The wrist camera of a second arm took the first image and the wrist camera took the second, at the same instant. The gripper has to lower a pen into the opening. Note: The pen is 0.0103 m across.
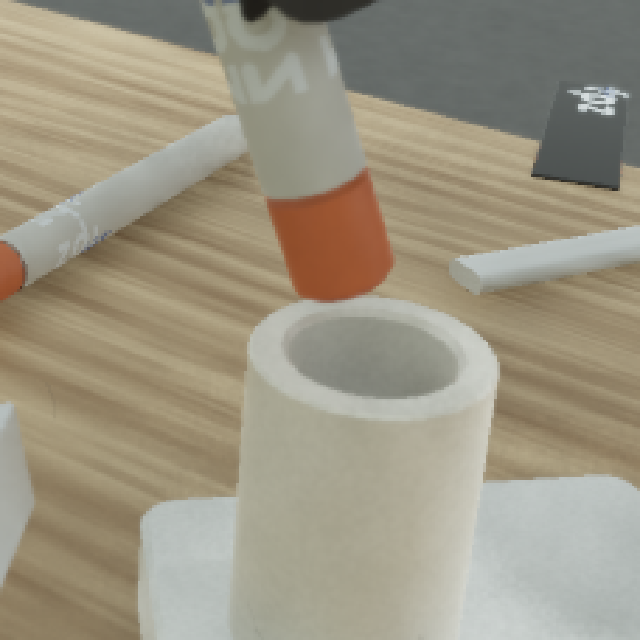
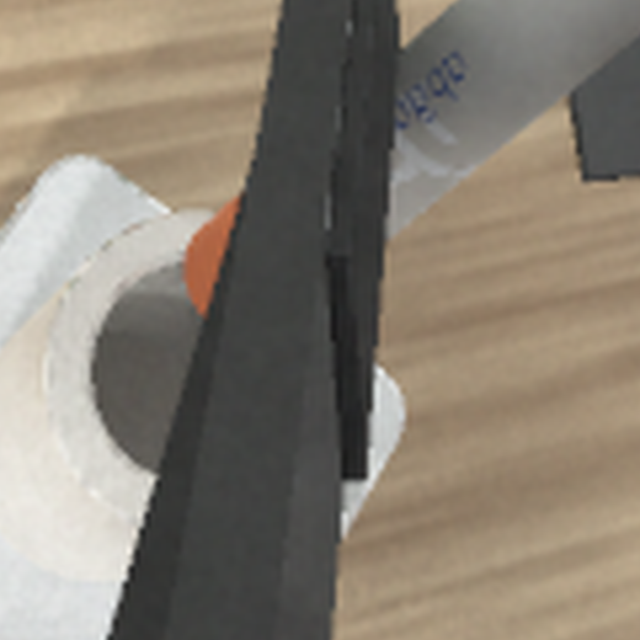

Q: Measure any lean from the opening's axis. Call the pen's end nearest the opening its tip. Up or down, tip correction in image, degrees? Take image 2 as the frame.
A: Up 14.5°

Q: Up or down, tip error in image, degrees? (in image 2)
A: Down 14.5°

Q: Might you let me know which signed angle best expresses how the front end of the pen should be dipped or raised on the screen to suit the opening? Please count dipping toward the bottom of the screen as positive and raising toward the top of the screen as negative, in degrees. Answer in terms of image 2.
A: -14.5°

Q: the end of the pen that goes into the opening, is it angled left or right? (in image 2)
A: left

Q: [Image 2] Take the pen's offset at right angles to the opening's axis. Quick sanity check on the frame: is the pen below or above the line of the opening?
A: Above

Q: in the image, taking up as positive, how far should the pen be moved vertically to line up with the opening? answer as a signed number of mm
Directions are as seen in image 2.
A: -5 mm
